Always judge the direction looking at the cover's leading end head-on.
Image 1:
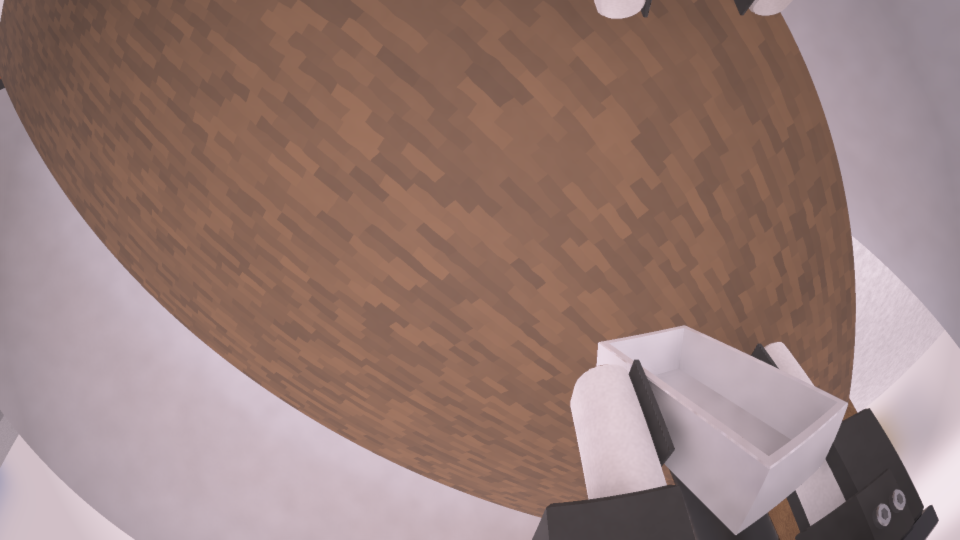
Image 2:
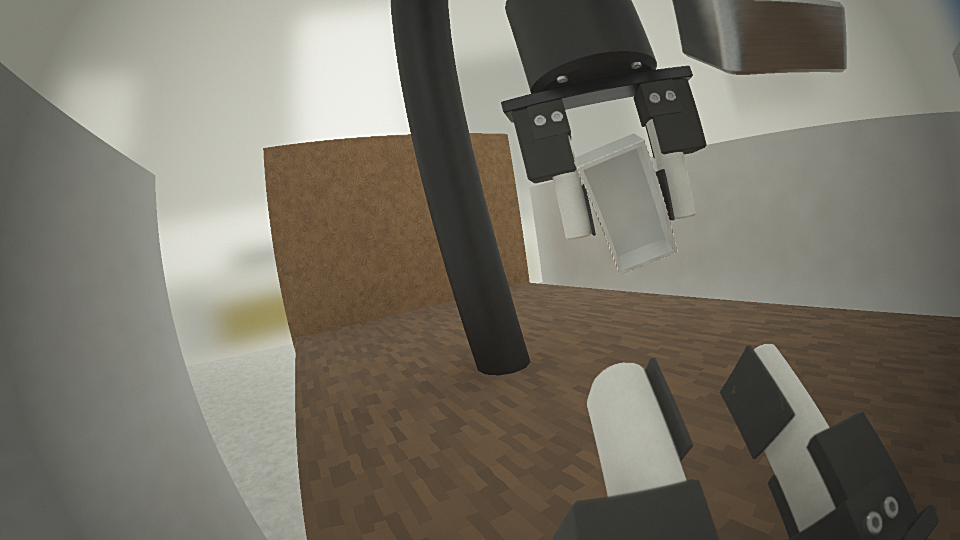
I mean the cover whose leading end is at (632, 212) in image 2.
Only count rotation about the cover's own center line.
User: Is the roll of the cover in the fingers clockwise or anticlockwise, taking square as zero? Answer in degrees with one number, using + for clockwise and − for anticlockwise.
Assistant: -11
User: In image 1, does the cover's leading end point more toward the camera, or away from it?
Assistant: Toward
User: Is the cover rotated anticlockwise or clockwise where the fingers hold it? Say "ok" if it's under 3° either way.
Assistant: Anticlockwise
